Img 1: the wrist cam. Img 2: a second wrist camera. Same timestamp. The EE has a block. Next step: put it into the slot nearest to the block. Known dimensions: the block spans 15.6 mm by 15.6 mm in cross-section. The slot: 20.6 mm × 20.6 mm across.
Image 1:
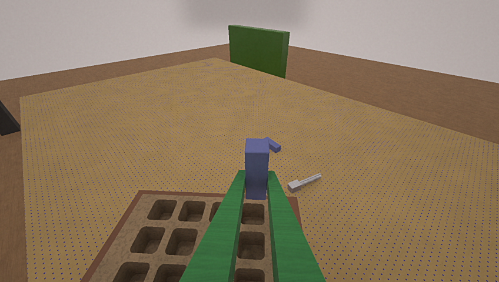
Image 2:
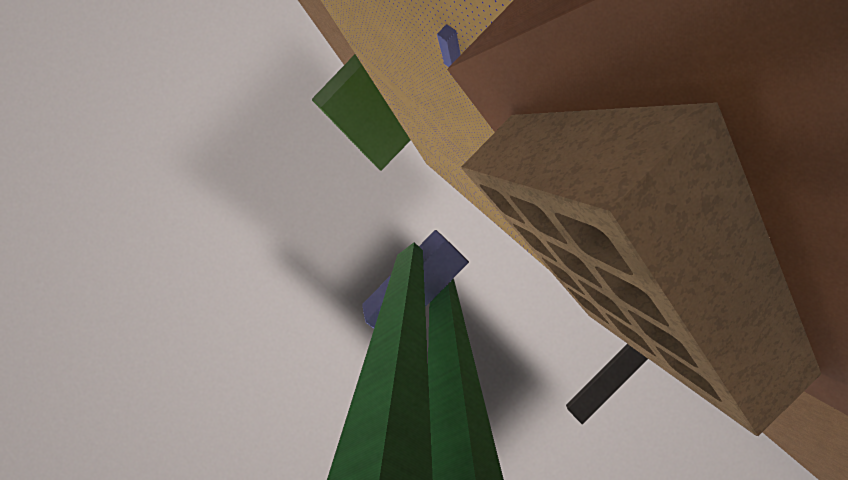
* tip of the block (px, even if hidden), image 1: [255, 191]
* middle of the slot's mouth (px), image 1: [252, 213]
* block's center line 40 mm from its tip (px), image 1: [256, 152]
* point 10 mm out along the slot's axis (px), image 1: [252, 206]
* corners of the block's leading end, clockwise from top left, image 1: [247, 184], [265, 185], [265, 199], [246, 199]
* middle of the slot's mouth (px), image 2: [501, 203]
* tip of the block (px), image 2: [452, 245]
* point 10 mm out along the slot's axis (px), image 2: [485, 220]
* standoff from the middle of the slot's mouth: 0.027 m
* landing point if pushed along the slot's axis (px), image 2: [497, 199]
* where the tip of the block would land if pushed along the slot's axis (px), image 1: [255, 212]
